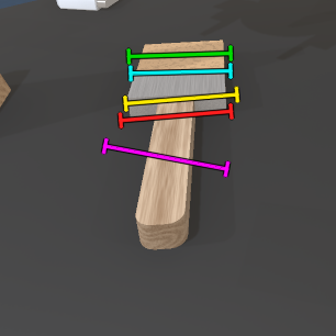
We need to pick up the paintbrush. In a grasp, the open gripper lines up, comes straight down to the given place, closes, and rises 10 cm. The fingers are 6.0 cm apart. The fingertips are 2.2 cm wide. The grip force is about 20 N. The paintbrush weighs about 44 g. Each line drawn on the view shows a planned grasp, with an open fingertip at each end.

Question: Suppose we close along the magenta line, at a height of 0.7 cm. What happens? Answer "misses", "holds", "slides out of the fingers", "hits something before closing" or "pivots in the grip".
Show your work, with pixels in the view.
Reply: Open fingertips: (105, 146) and (226, 169)
Way in: clear.
The fingers overlap it by 0.5 cm from their tips.
Width at the pads: 2.6 cm
Once gripped, the pads press on it head-on.
Weight: about 44 g
Center of mass: (178, 100), 5.3 cm horizontally from the middle of where it's gripped
The pads can hold that.
Answer: holds
